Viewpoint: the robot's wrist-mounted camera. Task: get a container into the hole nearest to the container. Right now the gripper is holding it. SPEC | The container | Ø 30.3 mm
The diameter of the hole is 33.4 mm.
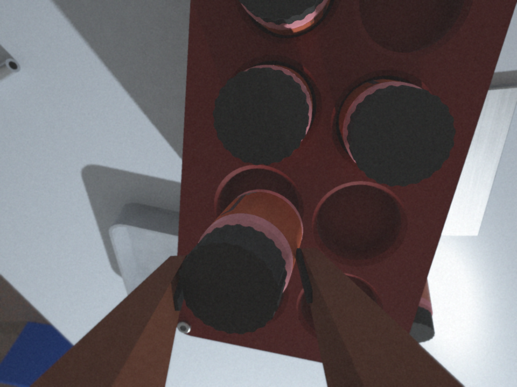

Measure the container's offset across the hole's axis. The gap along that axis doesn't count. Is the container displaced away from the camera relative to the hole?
Yes

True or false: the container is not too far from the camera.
False

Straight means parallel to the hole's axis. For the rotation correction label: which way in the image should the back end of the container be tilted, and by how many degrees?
Right, 5.3°

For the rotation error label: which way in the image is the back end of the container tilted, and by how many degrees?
Left, 5.3°

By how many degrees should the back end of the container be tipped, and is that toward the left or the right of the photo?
5.3°, toward the right.

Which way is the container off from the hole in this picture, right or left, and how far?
Right, 4 mm

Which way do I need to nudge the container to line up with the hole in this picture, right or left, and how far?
Left, 4 mm

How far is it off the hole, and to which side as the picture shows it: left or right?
4 mm to the right
